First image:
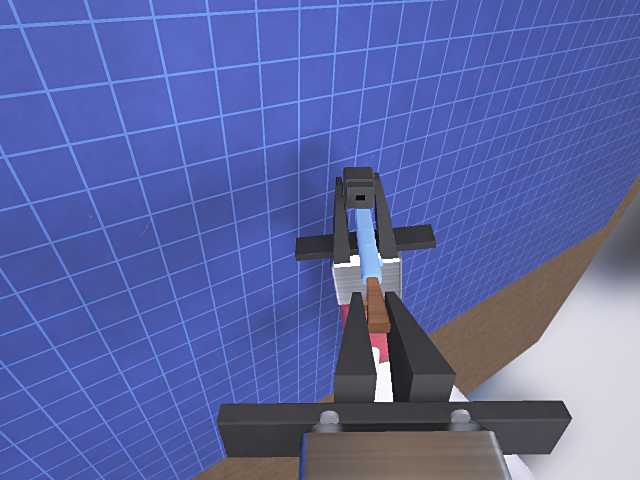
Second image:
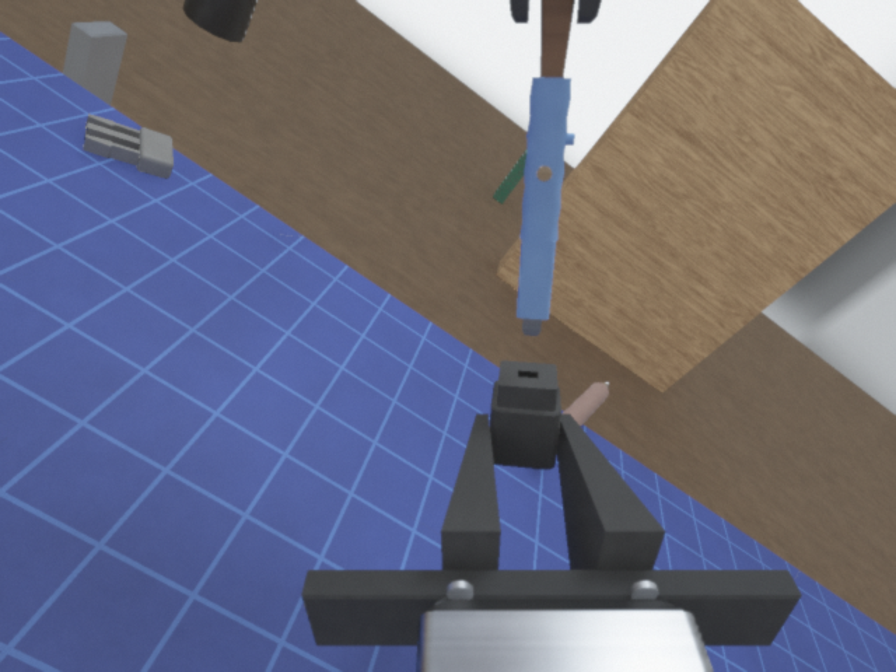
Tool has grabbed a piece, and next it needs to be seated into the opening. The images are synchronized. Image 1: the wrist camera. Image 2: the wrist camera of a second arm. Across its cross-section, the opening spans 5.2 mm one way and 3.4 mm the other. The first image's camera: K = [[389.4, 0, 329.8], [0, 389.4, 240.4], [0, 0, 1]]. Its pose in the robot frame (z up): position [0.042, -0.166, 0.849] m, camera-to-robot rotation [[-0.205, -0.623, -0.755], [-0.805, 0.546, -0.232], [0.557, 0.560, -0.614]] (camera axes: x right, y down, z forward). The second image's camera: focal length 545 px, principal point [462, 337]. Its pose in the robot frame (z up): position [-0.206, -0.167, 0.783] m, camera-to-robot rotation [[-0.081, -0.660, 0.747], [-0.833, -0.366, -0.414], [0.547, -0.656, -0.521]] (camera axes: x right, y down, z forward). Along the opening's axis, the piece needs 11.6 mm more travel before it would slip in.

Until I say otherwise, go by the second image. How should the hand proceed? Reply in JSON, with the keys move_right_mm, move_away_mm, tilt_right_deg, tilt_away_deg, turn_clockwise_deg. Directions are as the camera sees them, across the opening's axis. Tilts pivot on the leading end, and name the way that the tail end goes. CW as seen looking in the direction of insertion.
{"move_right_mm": 0.1, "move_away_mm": 0.3, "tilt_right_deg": 0, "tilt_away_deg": 0, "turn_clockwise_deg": 0}
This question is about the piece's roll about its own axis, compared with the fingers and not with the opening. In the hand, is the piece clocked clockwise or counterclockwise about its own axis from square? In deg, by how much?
Unclear from this view: probably between 9° clockwise and 23° counterclockwise. A closer look or another angle would help.
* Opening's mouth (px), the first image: [360, 197]
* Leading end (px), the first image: [361, 208]
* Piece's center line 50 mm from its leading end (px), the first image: [370, 268]
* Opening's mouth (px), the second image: [528, 374]
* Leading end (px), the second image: [531, 334]
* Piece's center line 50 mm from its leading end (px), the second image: [548, 117]
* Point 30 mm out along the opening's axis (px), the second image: [537, 262]
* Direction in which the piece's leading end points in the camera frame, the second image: [-0.02, 0.90, 0.44]
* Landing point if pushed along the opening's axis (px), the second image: [527, 374]
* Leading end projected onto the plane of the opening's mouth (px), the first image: [360, 198]
